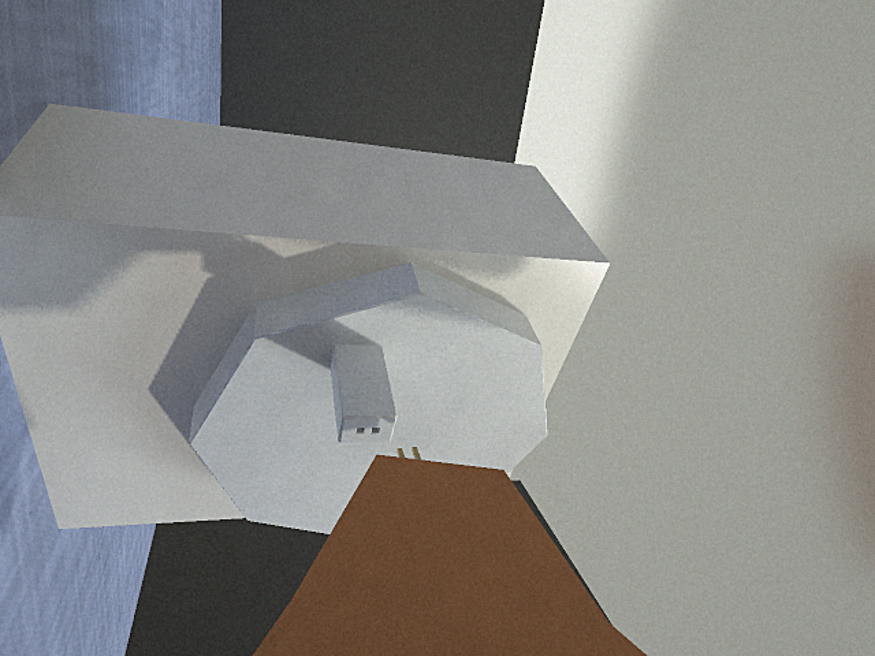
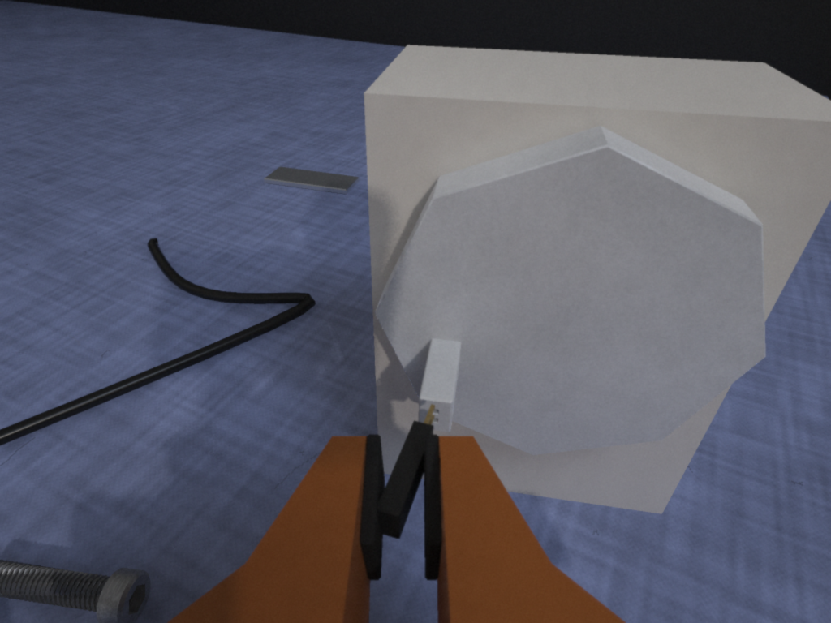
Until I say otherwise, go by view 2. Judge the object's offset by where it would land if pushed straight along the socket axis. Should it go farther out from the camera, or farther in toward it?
Farther out from the camera, 6 mm.

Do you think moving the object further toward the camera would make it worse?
Yes

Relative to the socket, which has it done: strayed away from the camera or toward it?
toward

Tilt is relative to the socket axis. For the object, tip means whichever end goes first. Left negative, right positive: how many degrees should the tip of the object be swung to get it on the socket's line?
-8.5°

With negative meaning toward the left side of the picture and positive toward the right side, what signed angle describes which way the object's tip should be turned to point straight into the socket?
-8.5°

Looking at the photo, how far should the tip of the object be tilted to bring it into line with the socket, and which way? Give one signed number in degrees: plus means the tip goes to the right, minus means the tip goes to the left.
-8.5°

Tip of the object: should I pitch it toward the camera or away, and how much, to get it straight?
Toward, 2.2°
